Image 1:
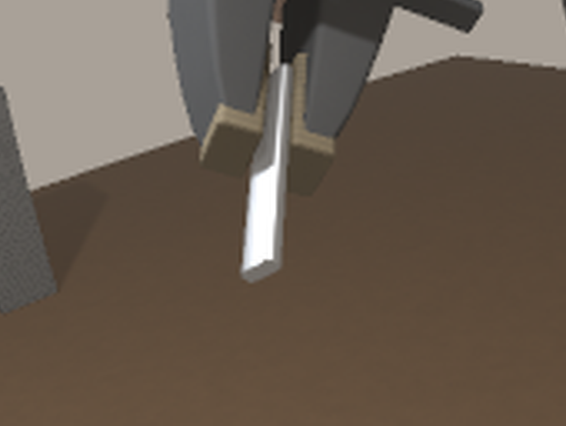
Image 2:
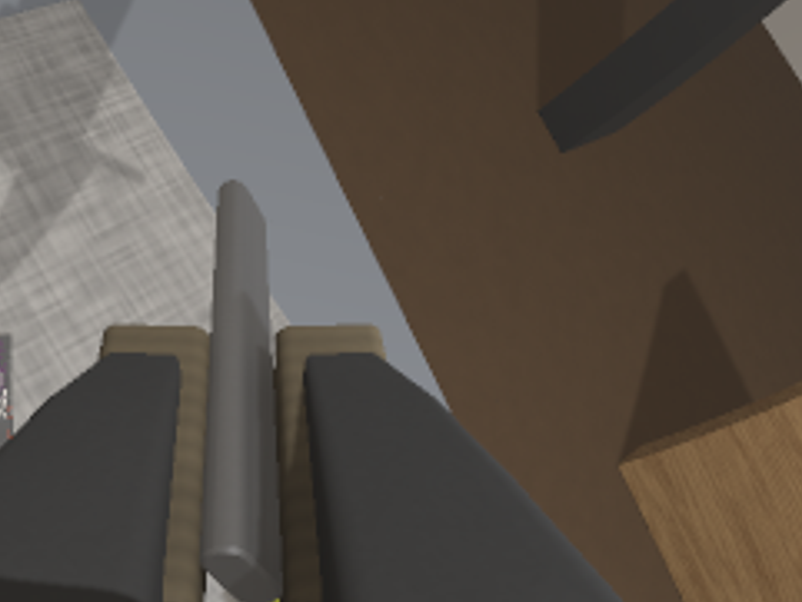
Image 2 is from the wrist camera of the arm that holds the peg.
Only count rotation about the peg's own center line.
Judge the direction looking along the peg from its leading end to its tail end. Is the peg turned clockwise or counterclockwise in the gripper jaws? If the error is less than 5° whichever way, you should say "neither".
Clockwise
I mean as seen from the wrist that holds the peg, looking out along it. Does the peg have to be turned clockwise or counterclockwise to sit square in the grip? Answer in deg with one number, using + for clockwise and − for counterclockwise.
26
